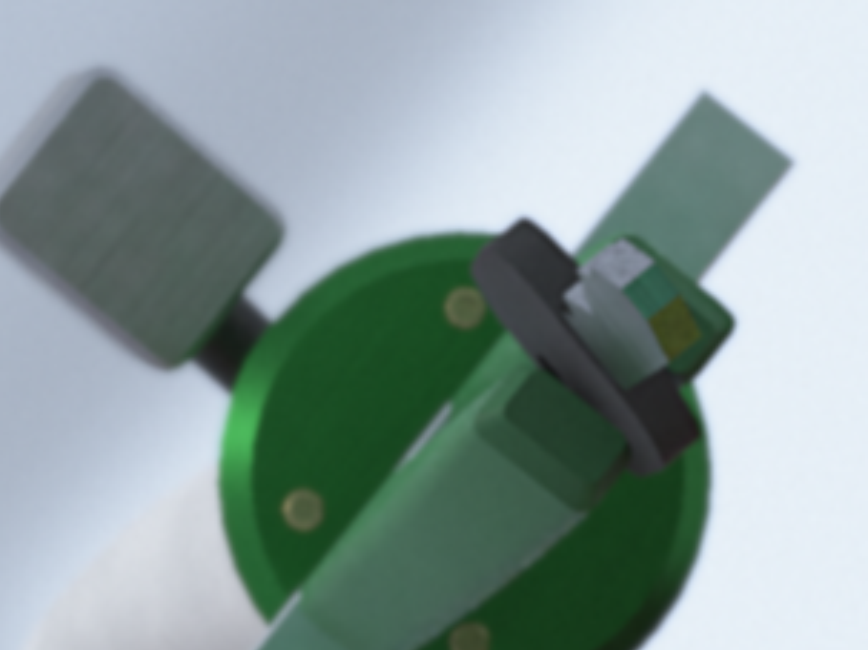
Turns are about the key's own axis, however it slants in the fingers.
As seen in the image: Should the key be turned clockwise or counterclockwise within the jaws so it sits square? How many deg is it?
12° counterclockwise
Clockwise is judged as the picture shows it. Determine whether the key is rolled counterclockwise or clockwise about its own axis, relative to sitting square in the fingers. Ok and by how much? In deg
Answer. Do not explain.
12° clockwise
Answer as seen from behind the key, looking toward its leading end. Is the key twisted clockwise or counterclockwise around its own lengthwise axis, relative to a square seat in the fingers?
Counterclockwise
